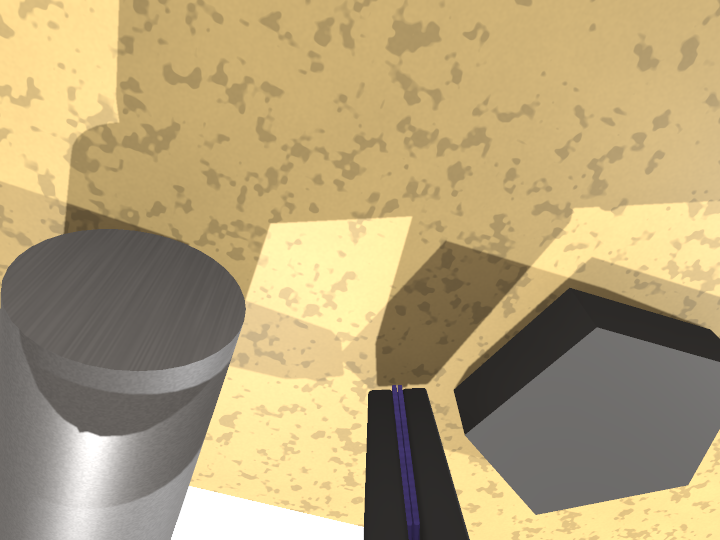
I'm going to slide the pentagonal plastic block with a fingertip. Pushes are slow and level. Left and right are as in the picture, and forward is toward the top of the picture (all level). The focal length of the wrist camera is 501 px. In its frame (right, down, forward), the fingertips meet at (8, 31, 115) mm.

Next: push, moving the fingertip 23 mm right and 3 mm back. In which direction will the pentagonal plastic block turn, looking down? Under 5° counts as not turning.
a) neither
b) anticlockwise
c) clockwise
a

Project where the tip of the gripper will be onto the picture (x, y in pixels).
(496, 415)

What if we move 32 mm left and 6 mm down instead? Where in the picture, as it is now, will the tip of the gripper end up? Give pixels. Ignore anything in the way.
(261, 391)
